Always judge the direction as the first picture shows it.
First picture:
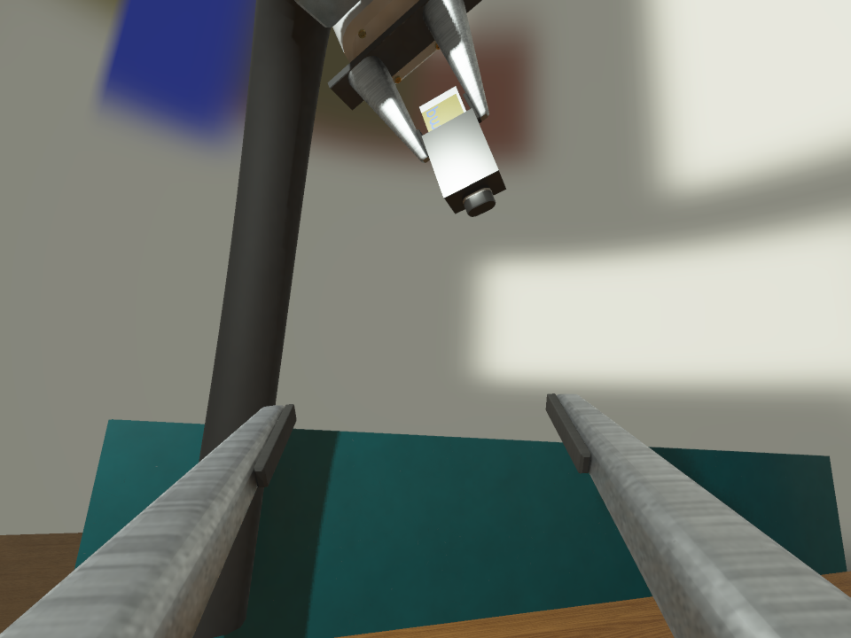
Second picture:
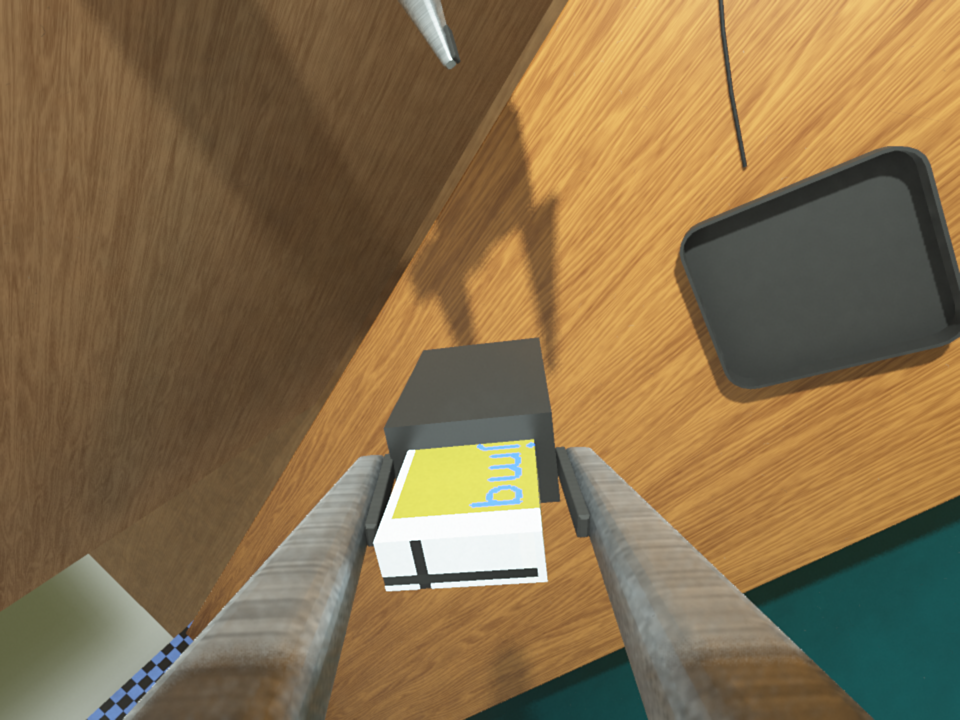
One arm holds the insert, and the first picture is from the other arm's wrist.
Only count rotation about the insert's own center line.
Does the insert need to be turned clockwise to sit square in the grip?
No
